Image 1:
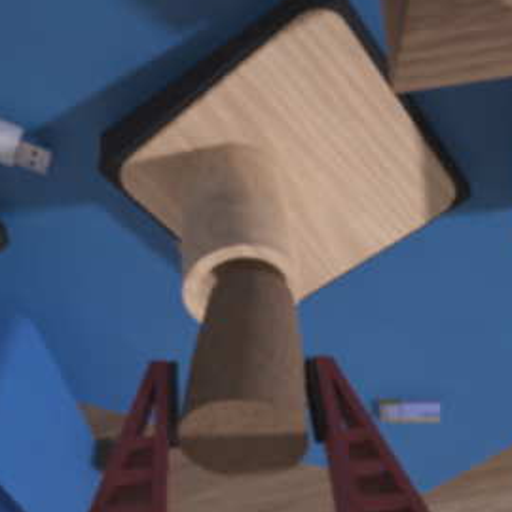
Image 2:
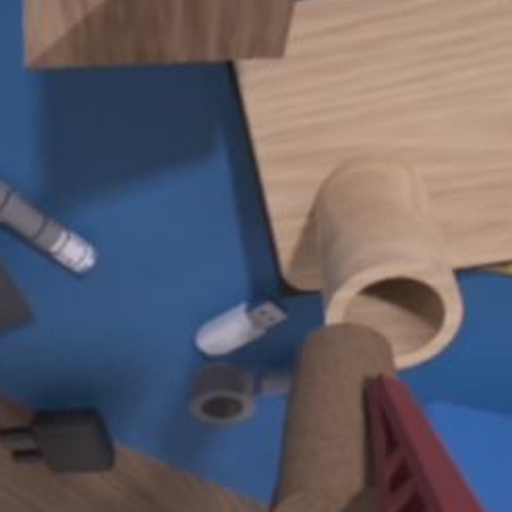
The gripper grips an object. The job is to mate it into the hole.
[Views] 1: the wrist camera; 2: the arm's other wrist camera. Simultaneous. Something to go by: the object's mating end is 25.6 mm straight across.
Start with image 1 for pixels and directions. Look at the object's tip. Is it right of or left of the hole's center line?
right
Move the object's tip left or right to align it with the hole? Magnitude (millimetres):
left, 2 mm
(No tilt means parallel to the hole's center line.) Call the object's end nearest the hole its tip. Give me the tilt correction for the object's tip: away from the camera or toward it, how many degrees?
Toward the camera, 2°
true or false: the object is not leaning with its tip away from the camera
false
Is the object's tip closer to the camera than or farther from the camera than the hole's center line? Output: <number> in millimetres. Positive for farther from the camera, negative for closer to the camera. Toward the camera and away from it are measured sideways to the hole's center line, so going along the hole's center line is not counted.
-17
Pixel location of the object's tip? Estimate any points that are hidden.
[251, 303]
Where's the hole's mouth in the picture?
[242, 292]
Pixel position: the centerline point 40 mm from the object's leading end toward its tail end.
[243, 434]
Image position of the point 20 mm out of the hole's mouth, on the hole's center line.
[248, 342]
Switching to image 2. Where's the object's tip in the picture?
[344, 356]
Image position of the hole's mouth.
[393, 319]
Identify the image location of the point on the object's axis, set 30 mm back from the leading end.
[344, 469]
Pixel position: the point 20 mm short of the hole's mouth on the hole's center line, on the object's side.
[404, 374]
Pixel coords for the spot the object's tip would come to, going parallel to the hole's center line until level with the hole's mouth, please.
[336, 292]
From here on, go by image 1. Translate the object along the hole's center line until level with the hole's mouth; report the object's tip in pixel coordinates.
[244, 245]
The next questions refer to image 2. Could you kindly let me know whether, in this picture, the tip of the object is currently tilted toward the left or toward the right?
The tip is tilted toward the right.
